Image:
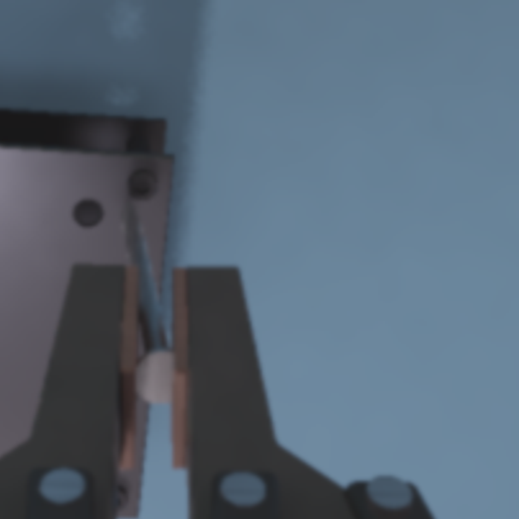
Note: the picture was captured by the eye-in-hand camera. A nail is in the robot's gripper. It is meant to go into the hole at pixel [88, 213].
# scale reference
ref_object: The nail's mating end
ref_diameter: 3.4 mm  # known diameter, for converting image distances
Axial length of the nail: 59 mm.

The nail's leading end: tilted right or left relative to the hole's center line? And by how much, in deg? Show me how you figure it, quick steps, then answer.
Leading end at (127, 204)
50 mm back along its center line: (155, 341)
If it were straight, that would be at (139, 347)
The difference has a component of 15.7 px right
At about 7.2 px/mm, that's 15.7 / 7.2 = 2.2 mm
Its back end leans asin(2.2 / 50) = 3° that way, so its leading end points left
Final answer: Left, 3°

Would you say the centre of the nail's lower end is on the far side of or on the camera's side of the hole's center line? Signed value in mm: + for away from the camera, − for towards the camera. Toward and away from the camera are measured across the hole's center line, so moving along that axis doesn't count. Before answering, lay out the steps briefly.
Leading end at (127, 204), hole at (88, 213)
Gap along the axis ≈ 0.2 mm
Pushed straight in, it lands at (127, 203)
Its miss has a component of 7.4 px towards the camera
Scale that way ≈ 5.03 px/mm
Offset = 7.4 / 5.03 = 1.5 mm
Final answer: -1.5

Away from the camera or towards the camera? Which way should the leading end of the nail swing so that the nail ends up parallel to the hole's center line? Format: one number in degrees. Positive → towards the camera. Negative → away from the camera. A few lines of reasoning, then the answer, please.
If it were straight, the nail would be seen about 23° from end-on
It's seen about 23° from end-on
Its back end leans 23 - 23 = 0°
Final answer: 0
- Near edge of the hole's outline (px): (87, 198)
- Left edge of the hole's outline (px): (72, 213)
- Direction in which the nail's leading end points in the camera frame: [-0.10, -0.23, 0.97]
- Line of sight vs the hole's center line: 24°
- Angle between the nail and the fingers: 10°
